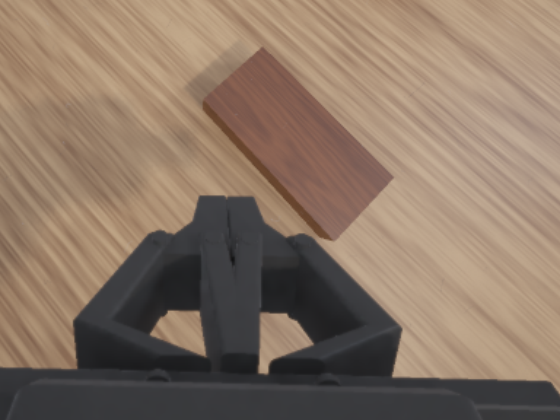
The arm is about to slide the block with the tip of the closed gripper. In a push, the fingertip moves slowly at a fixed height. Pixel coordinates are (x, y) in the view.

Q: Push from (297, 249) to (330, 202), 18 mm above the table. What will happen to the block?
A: It slides, and turns counterclockwise by about 20° (seen from above).
